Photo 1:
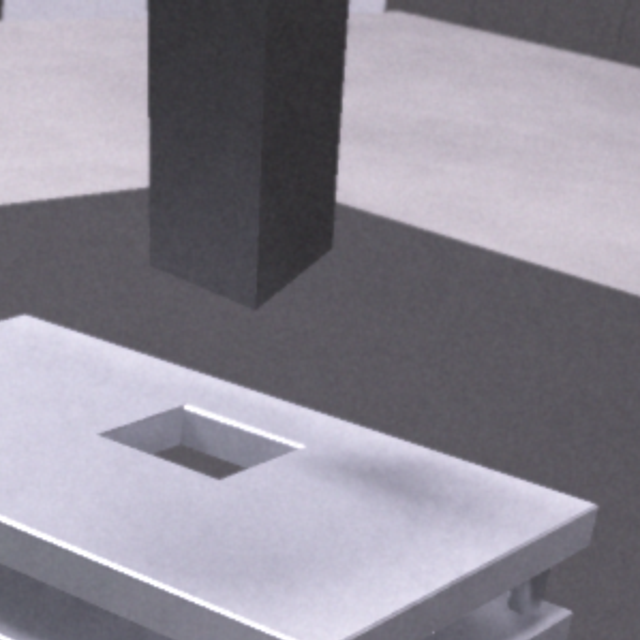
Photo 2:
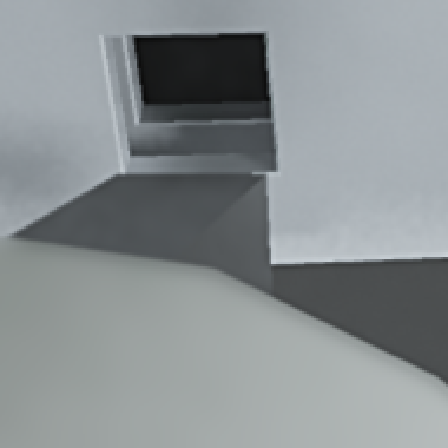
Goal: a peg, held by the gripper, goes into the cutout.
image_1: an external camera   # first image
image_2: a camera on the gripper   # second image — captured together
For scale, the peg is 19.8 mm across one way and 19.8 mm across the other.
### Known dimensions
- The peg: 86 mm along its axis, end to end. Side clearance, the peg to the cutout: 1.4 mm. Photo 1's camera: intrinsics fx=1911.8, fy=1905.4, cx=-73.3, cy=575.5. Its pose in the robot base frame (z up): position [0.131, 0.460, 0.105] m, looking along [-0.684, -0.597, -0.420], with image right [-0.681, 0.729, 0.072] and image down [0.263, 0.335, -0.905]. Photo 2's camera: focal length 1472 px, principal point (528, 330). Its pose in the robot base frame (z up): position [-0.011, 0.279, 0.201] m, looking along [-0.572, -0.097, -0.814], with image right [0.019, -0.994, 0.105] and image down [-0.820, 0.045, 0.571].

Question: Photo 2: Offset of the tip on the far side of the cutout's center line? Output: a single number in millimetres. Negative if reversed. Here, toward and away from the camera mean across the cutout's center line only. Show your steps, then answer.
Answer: Photo 2: tip at (196, 247), cutout at (193, 107)
Photo 1: tip at (241, 257), cutout at (201, 440)
Let g be the gap along the axis, d the offset away from photo 2's camera, and s the offset to the right in photo 2
s ≈ 3.5 mm
In photo 2 it looks 18.1 mm out along the axis: 0.45 g + 0.89 d - 0.02 s = 18.1
In photo 1 it looks 28.6 mm out along the axis: 0.94 g + 0.23 d + 0.25 s = 28.6
Solving: g = 28.0 mm, d = 6.3 mm
Answer: 6.3
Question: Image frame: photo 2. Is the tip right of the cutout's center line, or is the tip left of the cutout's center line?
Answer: right
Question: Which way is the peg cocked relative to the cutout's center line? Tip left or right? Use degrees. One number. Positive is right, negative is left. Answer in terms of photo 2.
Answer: 11
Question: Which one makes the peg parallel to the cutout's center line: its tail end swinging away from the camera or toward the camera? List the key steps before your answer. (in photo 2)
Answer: Tip at (196, 247)
10 mm back along its center line: (179, 263)
If it were straight, that would be at (190, 288)
The difference has a component of 20.1 px toward the camera
At about 6.58 px/mm, that's 20.1 / 6.58 = 3.1 mm
Its tail end leans asin(3.1 / 10) = 18° that way, so its tip points away from the camera
Answer: away
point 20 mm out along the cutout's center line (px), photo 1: (218, 317)
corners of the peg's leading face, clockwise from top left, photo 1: (149, 265), (227, 207), (332, 248), (255, 310)
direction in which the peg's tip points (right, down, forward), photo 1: [0.09, 0.72, 0.69]
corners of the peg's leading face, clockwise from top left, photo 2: (116, 173), (267, 173), (273, 319), (127, 319)
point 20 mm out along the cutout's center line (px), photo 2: (181, 174)
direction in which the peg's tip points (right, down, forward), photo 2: [0.00, -0.26, 0.97]
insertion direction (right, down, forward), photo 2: [-0.10, -0.57, 0.81]
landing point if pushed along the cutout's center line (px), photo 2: (211, 148)
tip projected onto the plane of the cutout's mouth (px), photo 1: (216, 427)
